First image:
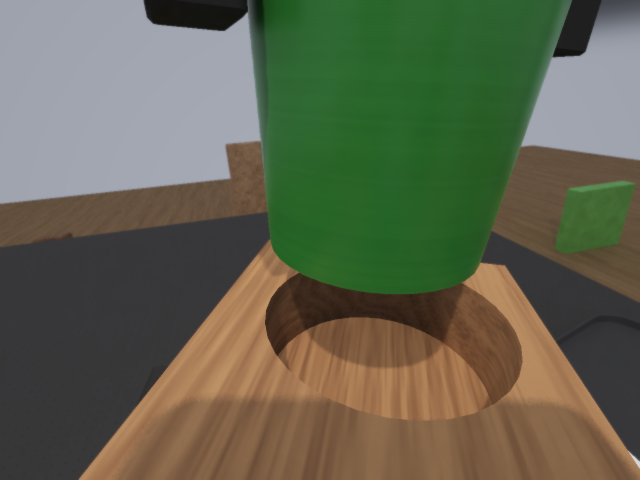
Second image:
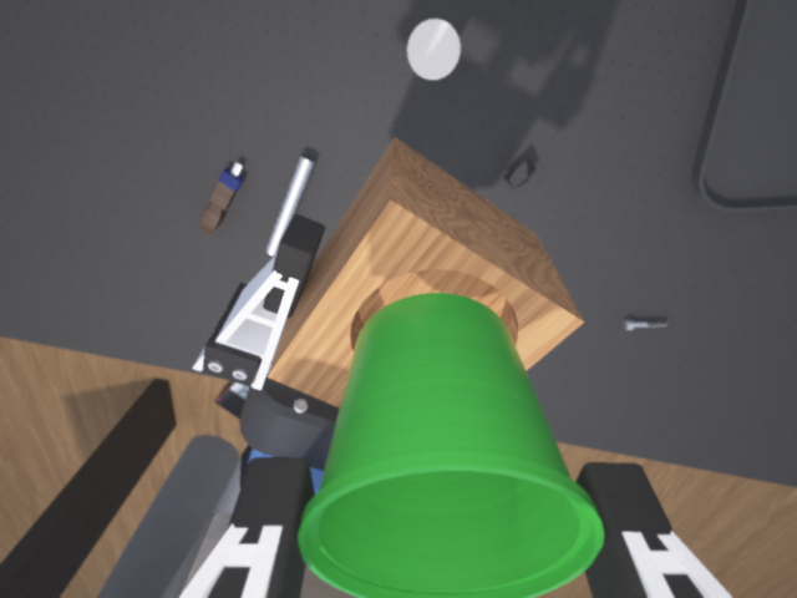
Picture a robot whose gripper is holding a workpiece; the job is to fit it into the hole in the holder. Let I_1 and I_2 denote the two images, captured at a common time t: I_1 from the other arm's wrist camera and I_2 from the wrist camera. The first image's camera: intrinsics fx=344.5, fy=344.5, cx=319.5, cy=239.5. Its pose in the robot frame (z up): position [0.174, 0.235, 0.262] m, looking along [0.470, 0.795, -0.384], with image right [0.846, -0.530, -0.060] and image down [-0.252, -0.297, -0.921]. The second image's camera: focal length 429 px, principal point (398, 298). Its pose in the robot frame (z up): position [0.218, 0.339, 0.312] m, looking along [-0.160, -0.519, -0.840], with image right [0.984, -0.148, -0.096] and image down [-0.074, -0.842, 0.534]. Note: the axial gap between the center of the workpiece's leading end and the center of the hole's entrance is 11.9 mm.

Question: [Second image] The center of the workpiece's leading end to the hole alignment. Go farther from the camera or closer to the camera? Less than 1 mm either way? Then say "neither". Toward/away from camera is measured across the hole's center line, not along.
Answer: farther
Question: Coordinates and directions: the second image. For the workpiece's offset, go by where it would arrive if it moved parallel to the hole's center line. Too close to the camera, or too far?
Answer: Too close.
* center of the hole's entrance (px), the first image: (386, 314)
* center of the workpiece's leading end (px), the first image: (371, 239)
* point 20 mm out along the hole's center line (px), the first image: (402, 203)
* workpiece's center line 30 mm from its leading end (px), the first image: (393, 38)
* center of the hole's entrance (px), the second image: (433, 340)
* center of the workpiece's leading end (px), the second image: (433, 356)
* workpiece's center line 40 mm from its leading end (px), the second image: (447, 549)
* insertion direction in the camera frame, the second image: [0.01, -0.59, 0.81]
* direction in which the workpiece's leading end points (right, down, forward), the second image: [0.01, -0.59, 0.81]
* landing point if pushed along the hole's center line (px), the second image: (430, 322)
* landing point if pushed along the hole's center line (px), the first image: (365, 297)
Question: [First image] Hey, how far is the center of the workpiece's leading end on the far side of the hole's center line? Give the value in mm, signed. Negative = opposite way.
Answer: 4
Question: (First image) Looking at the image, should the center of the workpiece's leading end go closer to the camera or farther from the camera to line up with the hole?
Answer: closer
